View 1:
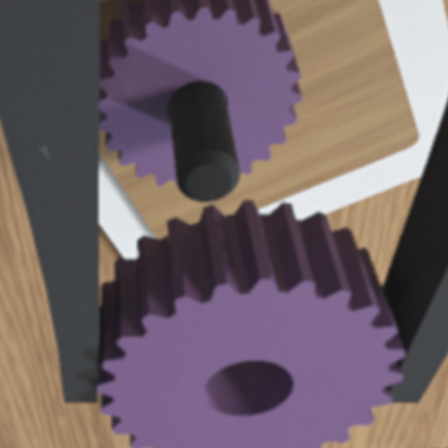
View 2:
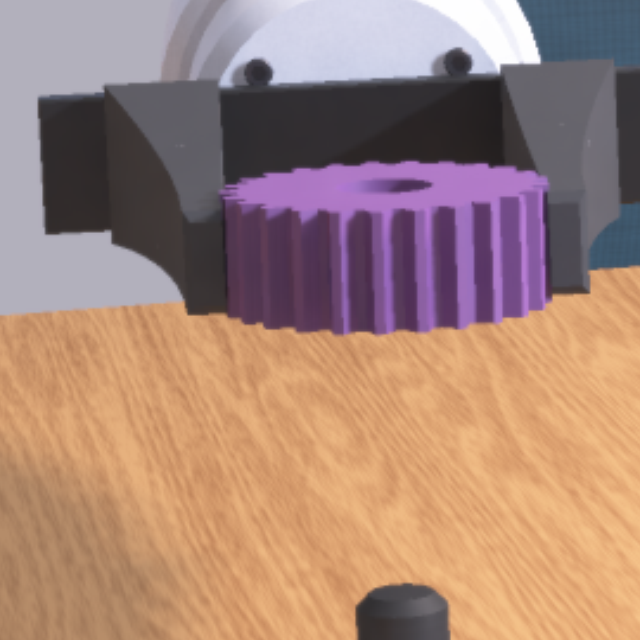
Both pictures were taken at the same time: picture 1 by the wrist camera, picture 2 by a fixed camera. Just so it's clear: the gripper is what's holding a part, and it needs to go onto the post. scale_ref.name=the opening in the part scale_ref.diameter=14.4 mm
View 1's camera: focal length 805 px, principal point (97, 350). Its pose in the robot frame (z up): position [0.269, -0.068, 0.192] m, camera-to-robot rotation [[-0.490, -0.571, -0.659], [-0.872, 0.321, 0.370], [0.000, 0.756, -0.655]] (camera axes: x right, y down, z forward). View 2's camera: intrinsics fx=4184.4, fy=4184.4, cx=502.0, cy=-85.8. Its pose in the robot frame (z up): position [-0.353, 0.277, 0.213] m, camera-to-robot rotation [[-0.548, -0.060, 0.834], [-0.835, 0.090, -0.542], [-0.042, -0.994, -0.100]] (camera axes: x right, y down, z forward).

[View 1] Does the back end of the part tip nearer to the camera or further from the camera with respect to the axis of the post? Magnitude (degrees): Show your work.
If it were straight, the part would be seen about 47° from end-on
It's seen about 47° from end-on
Its back end leans 47 - 47 = 0°
So: 0°
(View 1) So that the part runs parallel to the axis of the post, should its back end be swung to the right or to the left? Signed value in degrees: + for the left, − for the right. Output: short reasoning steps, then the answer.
Leading end at (234, 311)
10 mm back along its center line: (242, 354)
If it were straight, that would be at (241, 354)
The difference has a component of 1.0 px to the right
At about 6.08 px/mm, that's 1.0 / 6.08 = 0.2 mm
Its back end leans asin(0.2 / 10) = 1° that way, so its leading end points to the left
So: 1
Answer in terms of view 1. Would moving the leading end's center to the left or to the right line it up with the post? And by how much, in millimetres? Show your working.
Leading end at (234, 311), post at (208, 182)
Gap along the axis ≈ 42.3 mm
Pushed straight on, it lands at (212, 165)
Its miss has a component of 5.8 px to the right
Scale that way ≈ 4.79 px/mm
Offset = 5.8 / 4.79 = 1.2 mm
So: left, 1.2 mm
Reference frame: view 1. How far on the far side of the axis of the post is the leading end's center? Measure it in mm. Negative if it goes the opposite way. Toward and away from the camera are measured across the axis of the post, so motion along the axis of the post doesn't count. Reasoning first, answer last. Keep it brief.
View 1: leading end at (234, 311), post at (208, 182)
View 2: leading end at (388, 303), post at (401, 592)
Let g be the gap along the axis, d the offset away from view 1's camera, and s the offset to the right in view 1
s ≈ 1.2 mm
In view 1 it looks 22.5 mm out along the axis: 0.62 g + 0.79 d = 22.5
In view 2 it looks 42.1 mm out along the axis: 0.97 g - 0.25 d + 0.07 s = 42.1
Solving: g = 42.1 mm, d = -4.6 mm
So: -4.6
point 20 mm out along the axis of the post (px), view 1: (218, 245)
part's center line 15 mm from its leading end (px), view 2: (385, 203)
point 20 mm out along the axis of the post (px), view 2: (395, 459)
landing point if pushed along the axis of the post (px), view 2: (401, 584)
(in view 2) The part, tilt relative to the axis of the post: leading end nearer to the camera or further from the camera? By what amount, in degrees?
nearer, 1°
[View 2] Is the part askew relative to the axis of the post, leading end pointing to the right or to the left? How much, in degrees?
left, 1°
